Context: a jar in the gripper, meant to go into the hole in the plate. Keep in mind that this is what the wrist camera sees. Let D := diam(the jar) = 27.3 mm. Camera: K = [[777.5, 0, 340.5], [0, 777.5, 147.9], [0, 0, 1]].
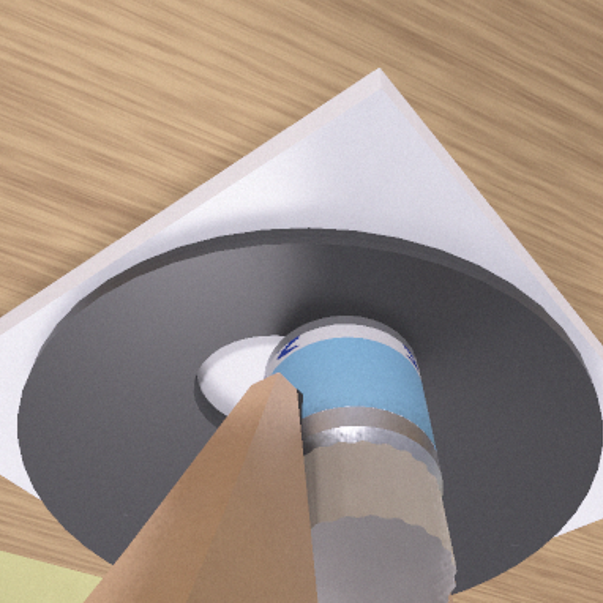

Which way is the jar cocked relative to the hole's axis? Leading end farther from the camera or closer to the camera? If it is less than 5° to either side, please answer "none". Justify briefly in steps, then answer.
Leading end at (340, 370)
30 mm back along its center line: (353, 513)
If it were straight, that would be at (340, 530)
The difference has a component of 14.9 px closer to the camera
At about 4.06 px/mm, that's 14.9 / 4.06 = 3.7 mm
Its tail end leans asin(3.7 / 30) = 7° that way, so its leading end points farther from the camera
Final answer: Farther

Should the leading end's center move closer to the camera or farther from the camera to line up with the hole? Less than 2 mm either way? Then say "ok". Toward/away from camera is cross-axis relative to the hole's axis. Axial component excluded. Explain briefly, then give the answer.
Leading end at (340, 370), hole at (275, 394)
Gap along the axis ≈ 1.7 mm
Pushed straight in, it lands at (340, 363)
Its miss has a component of 33.6 px closer to the camera
Scale that way ≈ 3.74 px/mm
Offset = 33.6 / 3.74 = 9.0 mm
Final answer: Farther

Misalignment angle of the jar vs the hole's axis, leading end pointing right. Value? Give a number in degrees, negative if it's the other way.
-3
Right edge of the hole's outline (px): (357, 397)
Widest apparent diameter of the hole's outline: 164 px
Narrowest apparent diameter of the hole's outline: 110 px
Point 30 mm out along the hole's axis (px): (262, 551)
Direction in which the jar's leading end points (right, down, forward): [-0.06, -0.43, 0.90]
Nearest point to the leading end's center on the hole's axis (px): (275, 401)
